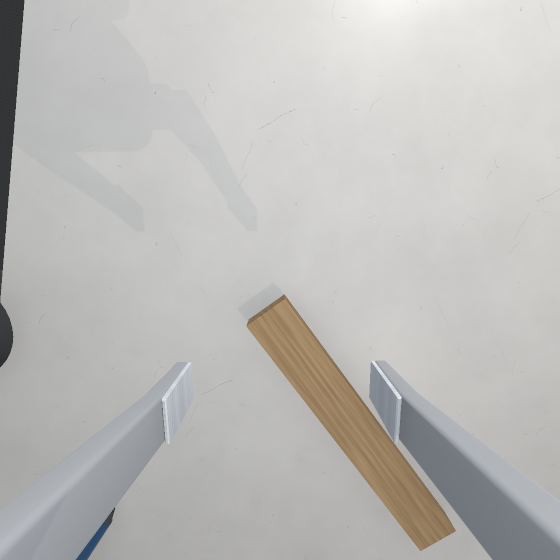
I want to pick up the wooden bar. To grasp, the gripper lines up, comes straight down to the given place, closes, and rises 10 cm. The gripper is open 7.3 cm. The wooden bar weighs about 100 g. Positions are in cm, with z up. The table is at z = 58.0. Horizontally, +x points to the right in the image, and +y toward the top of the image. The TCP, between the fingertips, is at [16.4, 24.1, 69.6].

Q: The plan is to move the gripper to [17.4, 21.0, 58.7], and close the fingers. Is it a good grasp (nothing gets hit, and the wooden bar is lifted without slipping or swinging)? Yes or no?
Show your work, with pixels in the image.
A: Open fingertips: [248, 345] and [336, 345]
Their height above the table: 0.7 cm
Way in: clear.
The fingers overlap it by 1.1 cm from their tips.
Width at the pads: 5.6 cm
Once gripped, the pads press on it about 20° from head-on.
Weight: about 100 g
Center of mass: [355, 428], 9.3 cm horizontally from the middle of where it's gripped
That's more twist than the pads can resist.
Answer: No
